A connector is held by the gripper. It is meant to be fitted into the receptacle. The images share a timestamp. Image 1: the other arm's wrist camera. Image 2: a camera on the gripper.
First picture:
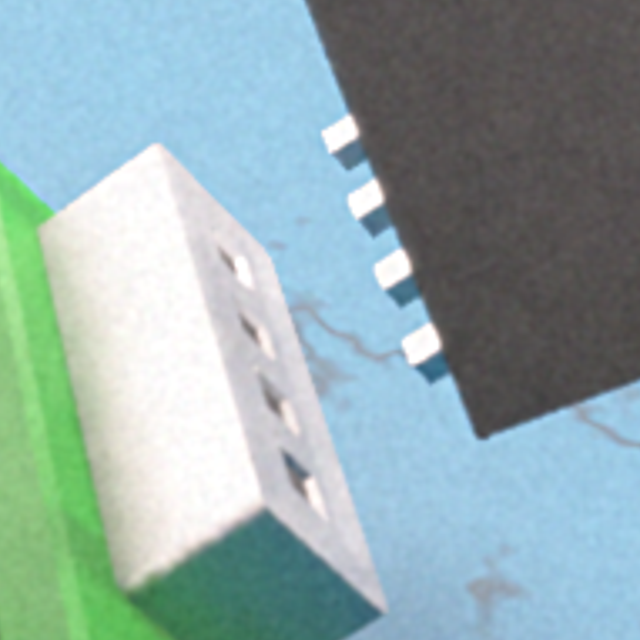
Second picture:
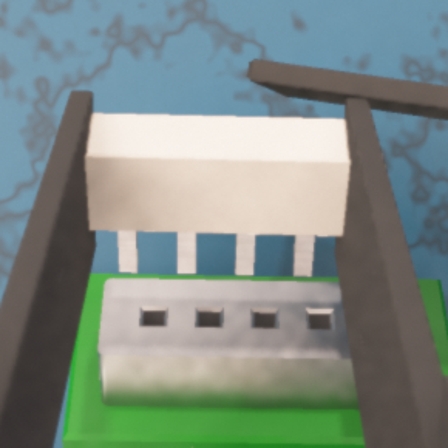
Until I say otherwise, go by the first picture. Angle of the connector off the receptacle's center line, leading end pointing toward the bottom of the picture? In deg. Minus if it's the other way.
-1.7

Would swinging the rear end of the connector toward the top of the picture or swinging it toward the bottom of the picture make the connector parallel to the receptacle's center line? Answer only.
Up

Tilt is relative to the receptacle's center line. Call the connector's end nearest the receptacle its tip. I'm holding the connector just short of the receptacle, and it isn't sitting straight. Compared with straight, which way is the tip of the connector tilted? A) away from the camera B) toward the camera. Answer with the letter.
B

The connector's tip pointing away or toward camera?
toward

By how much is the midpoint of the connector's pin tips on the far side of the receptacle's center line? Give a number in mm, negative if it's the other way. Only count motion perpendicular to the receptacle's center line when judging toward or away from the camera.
2.4

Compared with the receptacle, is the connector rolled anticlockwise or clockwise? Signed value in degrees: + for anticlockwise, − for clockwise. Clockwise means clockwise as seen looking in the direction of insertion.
-0.6

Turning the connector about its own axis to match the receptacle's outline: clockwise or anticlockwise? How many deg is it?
0.6° anticlockwise

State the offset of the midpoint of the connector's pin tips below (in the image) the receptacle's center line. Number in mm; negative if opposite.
-2.3

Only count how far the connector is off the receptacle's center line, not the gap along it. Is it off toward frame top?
Yes
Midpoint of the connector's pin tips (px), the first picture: (373, 252)
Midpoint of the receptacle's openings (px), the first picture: (265, 364)
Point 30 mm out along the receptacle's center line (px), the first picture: (637, 117)
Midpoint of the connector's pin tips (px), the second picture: (215, 268)
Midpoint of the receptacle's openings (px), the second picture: (237, 317)
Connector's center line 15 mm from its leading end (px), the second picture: (217, 183)
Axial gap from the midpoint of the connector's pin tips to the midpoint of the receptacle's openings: 10.2 mm
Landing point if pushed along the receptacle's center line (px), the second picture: (214, 318)
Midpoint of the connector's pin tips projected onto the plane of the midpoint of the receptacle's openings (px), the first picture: (254, 332)
